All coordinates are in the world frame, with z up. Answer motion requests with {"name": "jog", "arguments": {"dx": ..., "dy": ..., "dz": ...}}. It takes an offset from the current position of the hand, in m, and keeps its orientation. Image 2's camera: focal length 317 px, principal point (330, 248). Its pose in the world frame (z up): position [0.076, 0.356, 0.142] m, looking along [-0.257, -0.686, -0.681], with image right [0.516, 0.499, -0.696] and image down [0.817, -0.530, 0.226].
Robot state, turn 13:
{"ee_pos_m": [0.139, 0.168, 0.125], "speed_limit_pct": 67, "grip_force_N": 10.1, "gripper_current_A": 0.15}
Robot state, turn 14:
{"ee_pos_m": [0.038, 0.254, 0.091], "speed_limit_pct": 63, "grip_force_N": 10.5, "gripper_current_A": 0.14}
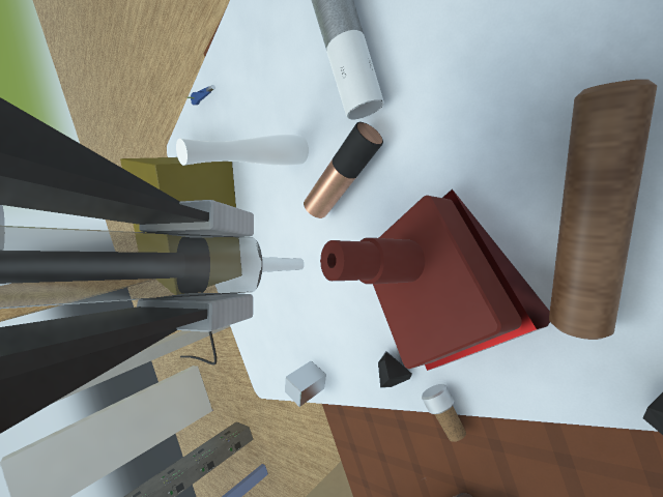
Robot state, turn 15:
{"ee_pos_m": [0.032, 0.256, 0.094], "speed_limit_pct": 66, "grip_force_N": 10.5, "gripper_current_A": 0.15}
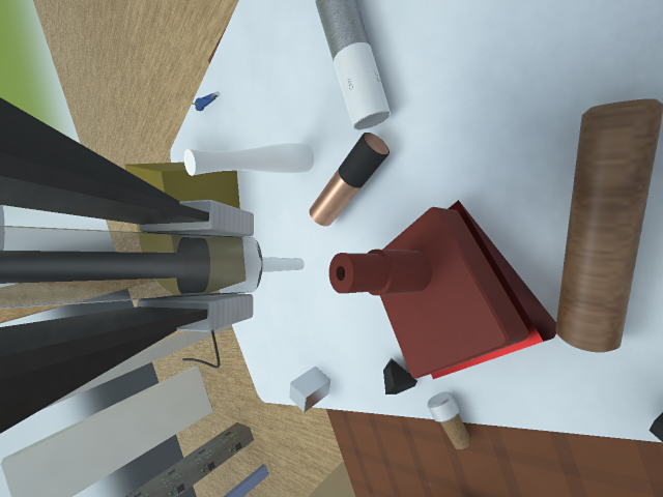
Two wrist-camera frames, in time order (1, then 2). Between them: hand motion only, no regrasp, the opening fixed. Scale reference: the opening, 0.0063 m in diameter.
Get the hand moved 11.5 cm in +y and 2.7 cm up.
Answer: {"name": "jog", "arguments": {"dx": 0.000, "dy": 0.115, "dz": 0.027}}
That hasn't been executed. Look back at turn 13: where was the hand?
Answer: [0.139, 0.168, 0.125]
